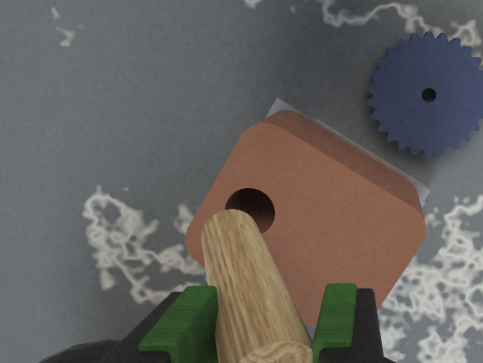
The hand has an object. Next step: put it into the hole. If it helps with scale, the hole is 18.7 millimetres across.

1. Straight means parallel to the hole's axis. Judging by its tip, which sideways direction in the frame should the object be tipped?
Right
